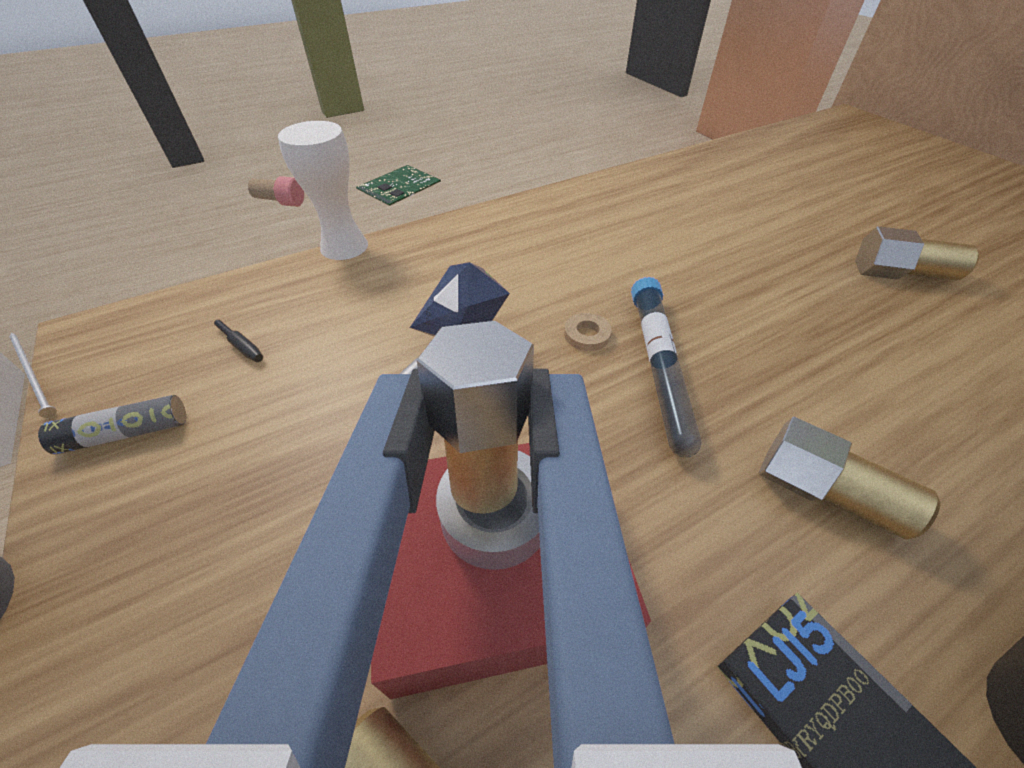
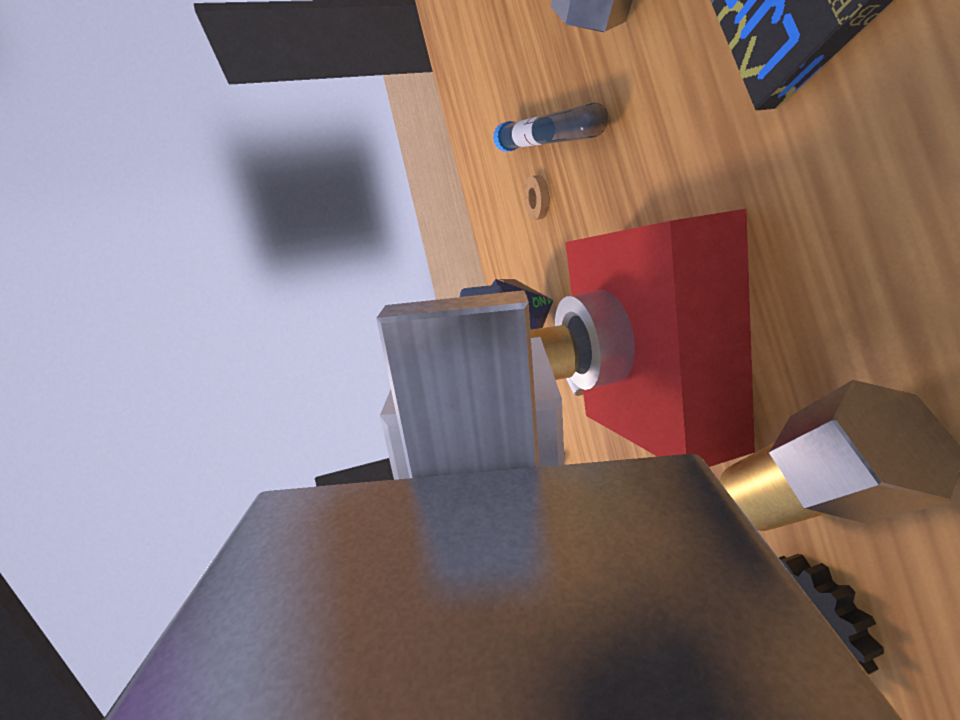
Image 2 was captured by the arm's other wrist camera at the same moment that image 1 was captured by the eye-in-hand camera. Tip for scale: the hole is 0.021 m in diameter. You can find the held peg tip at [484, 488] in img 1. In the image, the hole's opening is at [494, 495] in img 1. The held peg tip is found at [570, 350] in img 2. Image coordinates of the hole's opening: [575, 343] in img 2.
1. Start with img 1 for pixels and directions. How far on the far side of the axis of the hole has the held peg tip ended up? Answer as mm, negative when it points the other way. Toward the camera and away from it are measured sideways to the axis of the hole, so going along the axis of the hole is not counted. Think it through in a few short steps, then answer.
Img 1: tip at [484, 488], hole at [494, 495]
Img 2: tip at [570, 350], hole at [575, 343]
Let g be the gap along the axis, d the offset away from img 1's camera, and s the offset to the right in img 1
s ≈ -3.1 mm
In img 1 it looks 2.1 mm out along the axis: 0.48 g + 0.88 d + 0.02 s = 2.1
In img 2 it looks 2.3 mm out along the axis: 0.9 g + 0.41 d - 0.14 s = 2.3
Solving: g = 1.3 mm, d = 1.8 mm
Answer: +1.8

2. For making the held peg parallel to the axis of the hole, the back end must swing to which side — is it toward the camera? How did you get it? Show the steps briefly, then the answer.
Tip at [484, 488]
50 mm back along its center line: [477, 361]
If it were straight, that would be at [474, 382]
The difference has a component of 21.9 px away from the camera
At about 3.06 px/mm, that's 21.9 / 3.06 = 7.2 mm
Its back end leans asin(7.2 / 50) = 8° that way, so its tip points toward the camera
Answer: yes
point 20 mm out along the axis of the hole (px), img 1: [492, 460]
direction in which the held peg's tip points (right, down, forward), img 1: [0.00, 0.76, 0.65]
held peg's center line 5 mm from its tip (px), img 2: [558, 352]
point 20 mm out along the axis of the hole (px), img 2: [527, 353]
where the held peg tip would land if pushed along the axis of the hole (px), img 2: [574, 349]
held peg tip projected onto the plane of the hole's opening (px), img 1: [484, 491]
